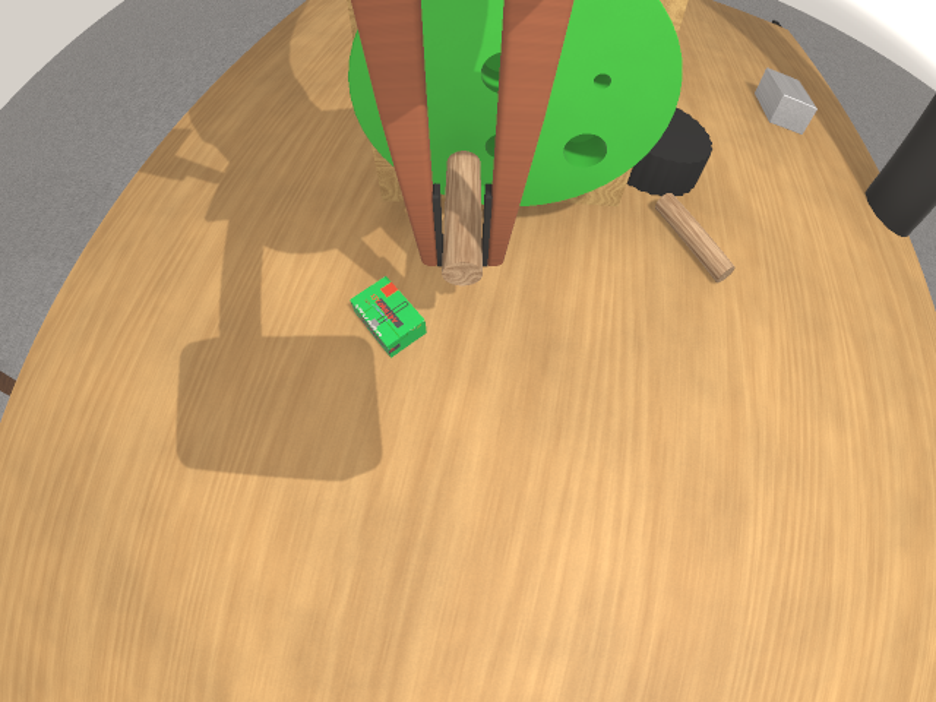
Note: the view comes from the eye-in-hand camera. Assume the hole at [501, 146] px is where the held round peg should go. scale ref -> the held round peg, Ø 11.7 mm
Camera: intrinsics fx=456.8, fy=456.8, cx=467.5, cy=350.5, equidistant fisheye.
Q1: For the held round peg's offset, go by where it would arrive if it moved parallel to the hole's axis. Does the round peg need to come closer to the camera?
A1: No.

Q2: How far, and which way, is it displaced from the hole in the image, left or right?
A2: 13.8 mm left

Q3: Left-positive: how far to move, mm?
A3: -13.8 mm
